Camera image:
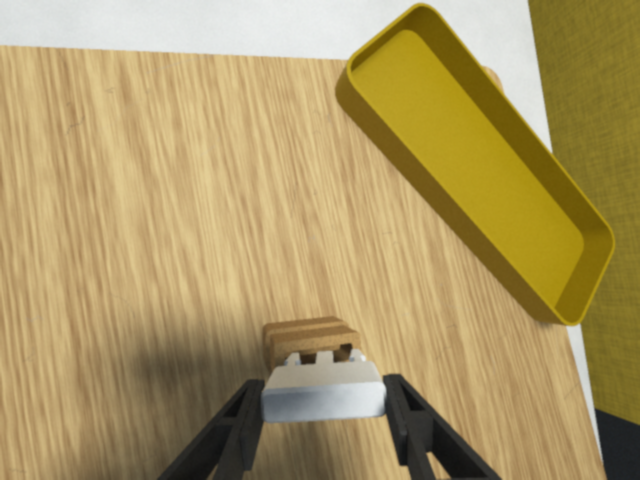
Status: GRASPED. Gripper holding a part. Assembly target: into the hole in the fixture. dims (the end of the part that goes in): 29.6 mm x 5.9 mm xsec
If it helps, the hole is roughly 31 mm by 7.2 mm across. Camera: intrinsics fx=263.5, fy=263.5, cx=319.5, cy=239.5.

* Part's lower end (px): (325, 358)
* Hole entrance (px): (320, 355)
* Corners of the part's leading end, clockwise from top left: (291, 353), (358, 348), (360, 364), (292, 368)
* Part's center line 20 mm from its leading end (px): (324, 381)
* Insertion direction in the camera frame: [-0.29, 0.12, 0.95]
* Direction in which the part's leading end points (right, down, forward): [0.04, 0.09, 0.99]
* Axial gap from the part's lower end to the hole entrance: 12 mm
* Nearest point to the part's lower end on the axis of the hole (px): (329, 364)
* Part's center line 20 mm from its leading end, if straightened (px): (344, 377)
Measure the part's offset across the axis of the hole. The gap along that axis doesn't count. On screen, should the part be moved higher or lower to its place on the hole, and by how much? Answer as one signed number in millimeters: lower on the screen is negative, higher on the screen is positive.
-3 mm
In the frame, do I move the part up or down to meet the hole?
down
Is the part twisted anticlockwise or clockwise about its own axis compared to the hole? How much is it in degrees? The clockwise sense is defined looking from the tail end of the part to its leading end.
1° anticlockwise
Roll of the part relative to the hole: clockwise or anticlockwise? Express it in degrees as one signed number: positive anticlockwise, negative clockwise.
1
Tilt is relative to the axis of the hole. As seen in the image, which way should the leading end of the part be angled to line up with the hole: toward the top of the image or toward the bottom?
bottom
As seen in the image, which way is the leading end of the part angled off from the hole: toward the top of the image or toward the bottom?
top
